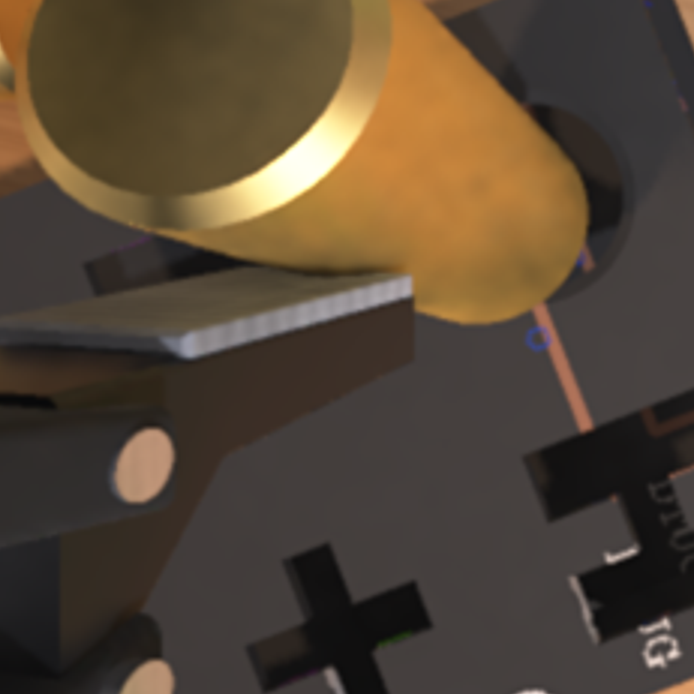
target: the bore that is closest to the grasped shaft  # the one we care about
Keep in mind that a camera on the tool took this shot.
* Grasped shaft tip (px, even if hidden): (489, 222)
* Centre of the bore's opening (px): (528, 197)
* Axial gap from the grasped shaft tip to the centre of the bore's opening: 17.0 mm
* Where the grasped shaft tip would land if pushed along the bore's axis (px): (527, 209)
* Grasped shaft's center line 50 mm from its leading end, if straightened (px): (311, 286)
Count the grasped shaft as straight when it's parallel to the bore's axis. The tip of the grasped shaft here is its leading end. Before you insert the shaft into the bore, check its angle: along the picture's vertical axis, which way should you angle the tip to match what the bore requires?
Up
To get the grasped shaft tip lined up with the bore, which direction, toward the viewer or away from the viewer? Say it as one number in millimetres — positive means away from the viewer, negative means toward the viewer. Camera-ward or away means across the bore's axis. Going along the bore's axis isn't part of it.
-0.7
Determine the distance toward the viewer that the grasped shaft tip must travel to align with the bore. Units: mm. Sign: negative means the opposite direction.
0.7
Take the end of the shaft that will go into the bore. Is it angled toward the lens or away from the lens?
Away from the lens
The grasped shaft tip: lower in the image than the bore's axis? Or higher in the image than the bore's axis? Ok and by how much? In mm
Lower, 1.6 mm
